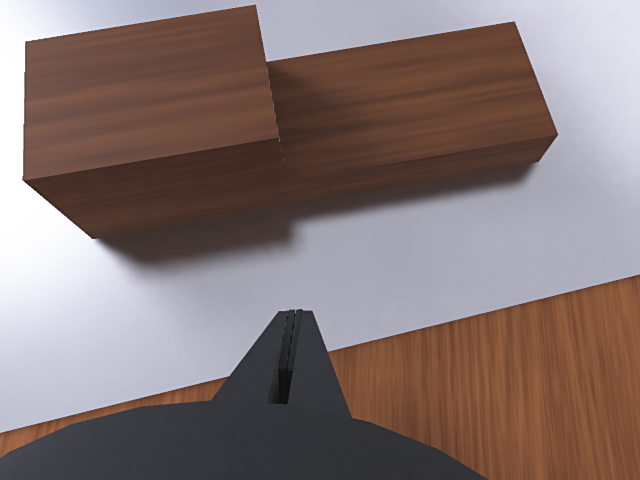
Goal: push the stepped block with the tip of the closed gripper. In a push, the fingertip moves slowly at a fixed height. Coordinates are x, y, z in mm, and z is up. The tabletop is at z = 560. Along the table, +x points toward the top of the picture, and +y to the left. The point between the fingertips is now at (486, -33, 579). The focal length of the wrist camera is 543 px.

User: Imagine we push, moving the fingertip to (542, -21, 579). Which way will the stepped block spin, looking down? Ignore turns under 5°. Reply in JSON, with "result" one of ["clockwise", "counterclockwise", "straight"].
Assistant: {"result": "straight"}

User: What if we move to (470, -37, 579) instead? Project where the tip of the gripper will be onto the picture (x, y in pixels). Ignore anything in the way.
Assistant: (310, 393)
